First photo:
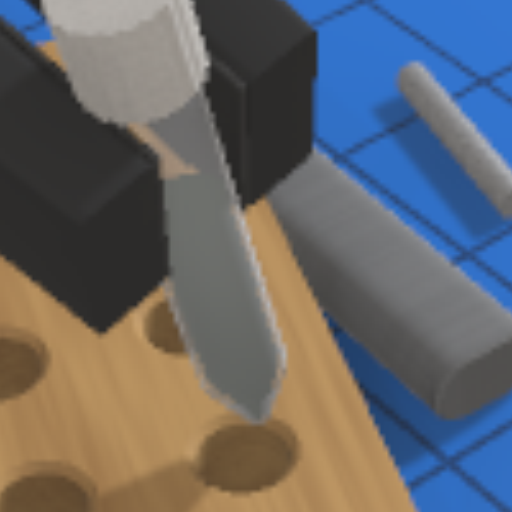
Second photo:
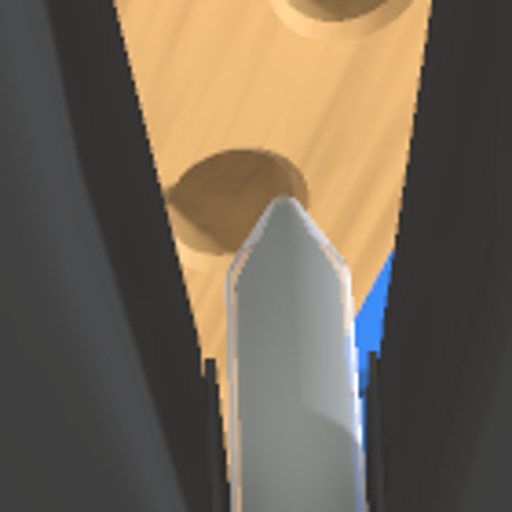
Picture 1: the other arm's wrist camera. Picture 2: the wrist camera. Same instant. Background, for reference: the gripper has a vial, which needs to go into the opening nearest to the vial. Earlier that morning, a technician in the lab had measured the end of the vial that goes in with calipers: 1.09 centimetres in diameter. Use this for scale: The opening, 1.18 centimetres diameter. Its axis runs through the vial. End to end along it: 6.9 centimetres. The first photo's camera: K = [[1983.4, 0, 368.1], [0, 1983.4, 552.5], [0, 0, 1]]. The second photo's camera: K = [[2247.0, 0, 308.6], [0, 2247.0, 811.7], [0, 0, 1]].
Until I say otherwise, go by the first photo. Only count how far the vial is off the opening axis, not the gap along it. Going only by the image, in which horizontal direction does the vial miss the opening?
Rightward
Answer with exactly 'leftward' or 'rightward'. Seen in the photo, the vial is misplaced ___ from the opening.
rightward
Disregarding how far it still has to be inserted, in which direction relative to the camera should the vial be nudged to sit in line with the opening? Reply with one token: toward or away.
toward
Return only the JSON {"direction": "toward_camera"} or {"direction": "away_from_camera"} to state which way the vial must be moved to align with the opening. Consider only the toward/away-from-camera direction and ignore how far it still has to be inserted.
{"direction": "toward_camera"}
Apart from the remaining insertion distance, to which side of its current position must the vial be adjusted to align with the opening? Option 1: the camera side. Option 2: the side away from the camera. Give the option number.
1
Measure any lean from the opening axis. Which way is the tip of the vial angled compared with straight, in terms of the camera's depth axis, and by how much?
Away from the camera, 7.5°
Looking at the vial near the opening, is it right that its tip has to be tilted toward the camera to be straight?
Yes
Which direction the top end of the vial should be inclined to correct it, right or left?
It should be inclined to the right.
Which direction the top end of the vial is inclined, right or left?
It is inclined to the left.
